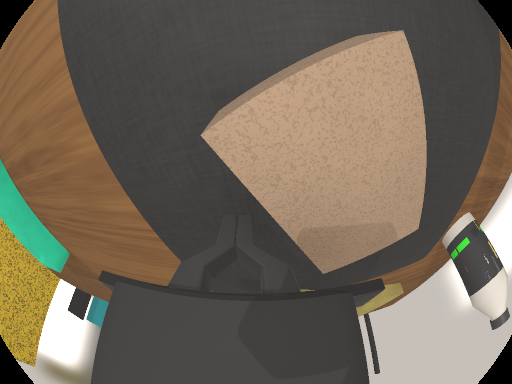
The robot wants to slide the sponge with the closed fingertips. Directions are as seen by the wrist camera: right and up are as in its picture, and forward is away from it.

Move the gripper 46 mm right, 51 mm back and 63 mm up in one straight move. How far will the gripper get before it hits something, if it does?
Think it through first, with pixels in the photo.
Path of the gripper's tip: (238, 224) to (351, 73)
Height above the table: 9 mm to 9 mm
After 16 mm, a finger hits the sponge at (283, 227).
Answer: About 16 mm

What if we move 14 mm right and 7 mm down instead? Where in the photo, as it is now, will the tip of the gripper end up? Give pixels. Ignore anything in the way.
(263, 236)
